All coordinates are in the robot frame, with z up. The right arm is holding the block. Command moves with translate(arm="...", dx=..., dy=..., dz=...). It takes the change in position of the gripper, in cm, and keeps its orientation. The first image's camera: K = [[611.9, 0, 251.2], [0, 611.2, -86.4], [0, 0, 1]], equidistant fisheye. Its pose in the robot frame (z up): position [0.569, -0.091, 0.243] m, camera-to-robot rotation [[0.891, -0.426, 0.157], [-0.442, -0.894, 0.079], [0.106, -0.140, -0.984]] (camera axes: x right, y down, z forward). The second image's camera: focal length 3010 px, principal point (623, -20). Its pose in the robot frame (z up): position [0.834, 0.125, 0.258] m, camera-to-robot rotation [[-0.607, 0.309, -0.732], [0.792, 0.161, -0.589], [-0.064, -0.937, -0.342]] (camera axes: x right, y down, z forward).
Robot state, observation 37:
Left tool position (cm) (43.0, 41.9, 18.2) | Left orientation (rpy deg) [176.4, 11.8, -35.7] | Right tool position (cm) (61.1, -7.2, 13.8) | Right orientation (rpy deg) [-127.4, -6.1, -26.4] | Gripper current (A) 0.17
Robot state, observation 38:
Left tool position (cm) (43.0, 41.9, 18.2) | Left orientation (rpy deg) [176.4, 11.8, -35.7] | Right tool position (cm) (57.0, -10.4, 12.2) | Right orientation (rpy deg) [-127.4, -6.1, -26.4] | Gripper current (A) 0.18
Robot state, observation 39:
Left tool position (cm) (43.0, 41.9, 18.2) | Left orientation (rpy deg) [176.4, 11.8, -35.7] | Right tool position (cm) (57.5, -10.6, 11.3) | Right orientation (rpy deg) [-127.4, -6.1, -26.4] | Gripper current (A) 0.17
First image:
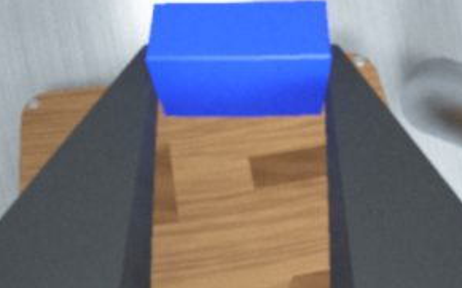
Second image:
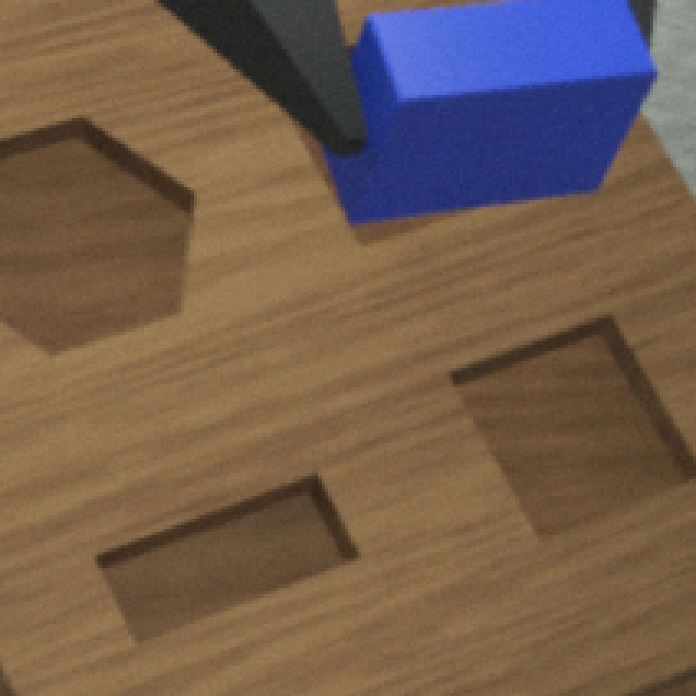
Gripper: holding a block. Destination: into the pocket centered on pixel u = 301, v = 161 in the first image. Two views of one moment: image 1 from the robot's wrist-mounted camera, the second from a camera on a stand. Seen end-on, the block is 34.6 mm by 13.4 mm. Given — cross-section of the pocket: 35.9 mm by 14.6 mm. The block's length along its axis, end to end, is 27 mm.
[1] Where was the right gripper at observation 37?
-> (61.1, -7.2, 13.8)
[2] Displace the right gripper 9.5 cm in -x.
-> translate(arm="right", dx=-9.5, dy=0.0, dz=0.0)
